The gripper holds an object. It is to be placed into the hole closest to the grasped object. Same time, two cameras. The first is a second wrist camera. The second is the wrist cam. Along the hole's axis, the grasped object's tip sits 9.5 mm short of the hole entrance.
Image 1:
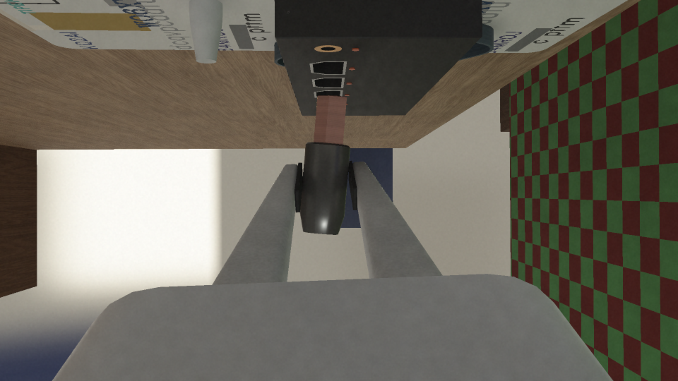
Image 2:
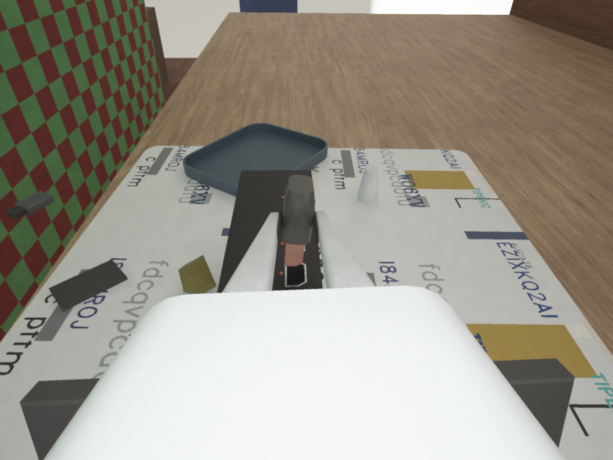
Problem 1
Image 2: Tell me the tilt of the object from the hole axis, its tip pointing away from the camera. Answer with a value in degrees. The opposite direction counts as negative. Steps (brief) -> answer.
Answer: If it were straight, the object would be seen about 49° from end-on
It's seen about 49° from end-on
Its tail end leans 49 - 49 = 0°
Final answer: 0

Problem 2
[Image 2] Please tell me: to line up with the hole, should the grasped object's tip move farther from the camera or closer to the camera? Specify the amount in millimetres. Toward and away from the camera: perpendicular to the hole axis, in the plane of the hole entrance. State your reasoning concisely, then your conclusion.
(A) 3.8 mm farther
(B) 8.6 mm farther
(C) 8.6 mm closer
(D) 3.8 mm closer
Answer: Image 2: tip at (293, 255), hole at (295, 273)
Image 1: tip at (332, 99), hole at (328, 68)
Let g be the gap along the axis, d the offset away from image 2's camera, and s the offset to the right in image 2
s ≈ -1.2 mm
In image 2 it looks 9.4 mm out along the axis: 0.72 g + 0.69 d = 9.4
In image 1 it looks 10.0 mm out along the axis: 0.98 g + 0.21 d = 10.0
Solving: g = 9.4 mm, d = 3.8 mm
Final answer: D

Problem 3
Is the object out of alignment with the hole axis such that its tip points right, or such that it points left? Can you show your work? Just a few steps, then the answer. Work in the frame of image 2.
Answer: Tip at (293, 255)
30 mm back along its center line: (298, 207)
If it were straight, that would be at (292, 207)
The difference has a component of 5.7 px right
At about 2.09 px/mm, that's 5.7 / 2.09 = 2.7 mm
Its tail end leans asin(2.7 / 30) = 5° that way, so its tip points left
Final answer: Left

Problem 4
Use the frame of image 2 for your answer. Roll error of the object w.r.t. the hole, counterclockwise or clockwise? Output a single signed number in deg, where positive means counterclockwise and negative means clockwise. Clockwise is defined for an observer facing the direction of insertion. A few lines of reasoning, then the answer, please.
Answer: Across its tip, its midline runs from (284, 254) to (301, 255)
Matched to the hole, that would run from (284, 254) to (301, 255)
So it's rolled about 0°
Final answer: 0

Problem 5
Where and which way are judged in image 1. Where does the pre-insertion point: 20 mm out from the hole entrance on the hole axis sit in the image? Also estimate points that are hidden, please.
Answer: (328, 130)

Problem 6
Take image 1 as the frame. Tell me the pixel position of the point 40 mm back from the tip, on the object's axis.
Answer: (321, 222)

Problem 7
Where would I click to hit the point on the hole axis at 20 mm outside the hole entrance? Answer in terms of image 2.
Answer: (295, 244)

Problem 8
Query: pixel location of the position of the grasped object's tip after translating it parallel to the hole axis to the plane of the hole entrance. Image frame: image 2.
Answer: (293, 268)

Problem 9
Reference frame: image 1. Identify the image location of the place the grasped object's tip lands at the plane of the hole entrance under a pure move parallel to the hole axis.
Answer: (331, 70)

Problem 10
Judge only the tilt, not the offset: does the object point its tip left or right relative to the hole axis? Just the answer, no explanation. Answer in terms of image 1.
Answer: Right
